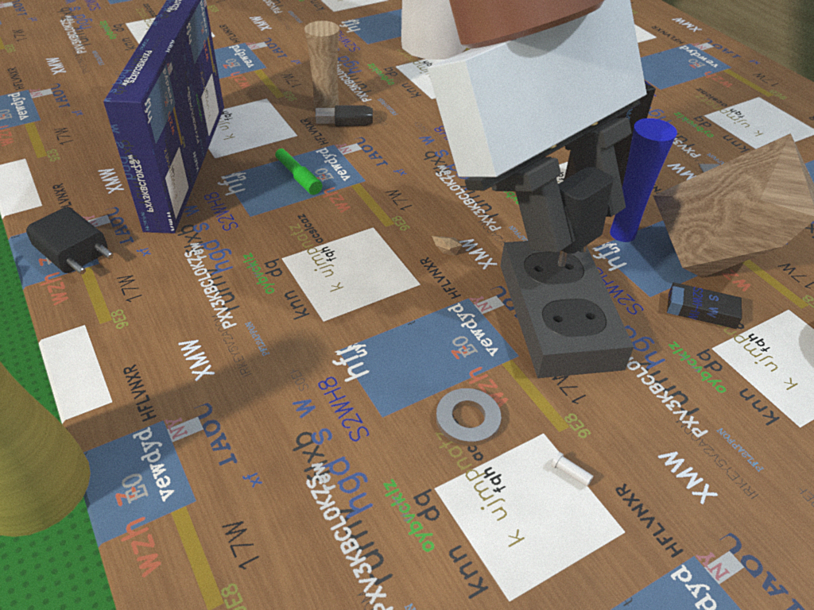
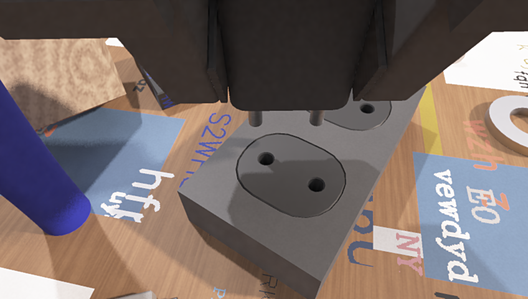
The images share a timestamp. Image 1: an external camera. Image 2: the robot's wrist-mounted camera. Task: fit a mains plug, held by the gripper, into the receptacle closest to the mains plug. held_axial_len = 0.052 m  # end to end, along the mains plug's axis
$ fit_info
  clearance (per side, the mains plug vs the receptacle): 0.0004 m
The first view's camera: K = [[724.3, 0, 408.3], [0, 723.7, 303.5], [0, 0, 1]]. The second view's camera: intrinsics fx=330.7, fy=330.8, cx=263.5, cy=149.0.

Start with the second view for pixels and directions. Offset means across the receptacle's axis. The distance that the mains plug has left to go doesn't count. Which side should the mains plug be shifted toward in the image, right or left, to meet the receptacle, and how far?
Right, 2.4 mm
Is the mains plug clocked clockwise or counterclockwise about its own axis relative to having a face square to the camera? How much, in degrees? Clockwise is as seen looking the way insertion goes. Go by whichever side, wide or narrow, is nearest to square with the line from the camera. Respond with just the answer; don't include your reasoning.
counterclockwise, 5°
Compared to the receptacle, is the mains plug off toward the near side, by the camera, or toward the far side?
Toward the far side, 9.1 mm.
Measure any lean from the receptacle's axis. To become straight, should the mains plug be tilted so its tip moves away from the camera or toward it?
It should be tilted so its tip moves toward the camera.
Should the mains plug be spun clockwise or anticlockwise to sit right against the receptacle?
clockwise
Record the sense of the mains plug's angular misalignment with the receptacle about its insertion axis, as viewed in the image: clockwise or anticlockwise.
anticlockwise
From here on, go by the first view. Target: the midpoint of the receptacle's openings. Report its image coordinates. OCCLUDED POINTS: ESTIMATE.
(554, 267)
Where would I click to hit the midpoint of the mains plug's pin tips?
(571, 257)
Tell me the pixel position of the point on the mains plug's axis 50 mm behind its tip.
(584, 185)
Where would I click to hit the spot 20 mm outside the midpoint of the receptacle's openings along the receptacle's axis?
(559, 242)
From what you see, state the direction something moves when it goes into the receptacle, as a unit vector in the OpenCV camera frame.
[-0.03, 0.70, 0.71]
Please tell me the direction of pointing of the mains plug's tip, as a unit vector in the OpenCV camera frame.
[0.02, 0.73, 0.68]
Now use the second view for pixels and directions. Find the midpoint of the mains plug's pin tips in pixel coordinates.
(285, 122)
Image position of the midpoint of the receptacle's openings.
(290, 171)
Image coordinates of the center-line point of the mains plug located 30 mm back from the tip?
(290, 41)
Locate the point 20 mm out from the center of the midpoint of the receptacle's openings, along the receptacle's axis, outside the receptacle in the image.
(293, 129)
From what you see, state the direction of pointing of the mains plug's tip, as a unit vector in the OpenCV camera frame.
[0.01, 0.58, 0.81]
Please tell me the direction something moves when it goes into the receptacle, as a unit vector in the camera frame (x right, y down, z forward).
[0.01, 0.64, 0.77]
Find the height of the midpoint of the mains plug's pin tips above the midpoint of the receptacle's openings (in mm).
13.3 mm
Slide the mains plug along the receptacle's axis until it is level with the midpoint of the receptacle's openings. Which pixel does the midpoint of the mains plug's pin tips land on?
(284, 149)
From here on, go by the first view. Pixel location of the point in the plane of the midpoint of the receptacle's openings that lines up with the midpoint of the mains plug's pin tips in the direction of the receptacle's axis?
(567, 274)
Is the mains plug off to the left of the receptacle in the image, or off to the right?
It's off to the right.
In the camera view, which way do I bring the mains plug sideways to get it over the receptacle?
To the left
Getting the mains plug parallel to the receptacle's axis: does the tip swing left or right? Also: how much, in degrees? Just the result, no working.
left, 3°
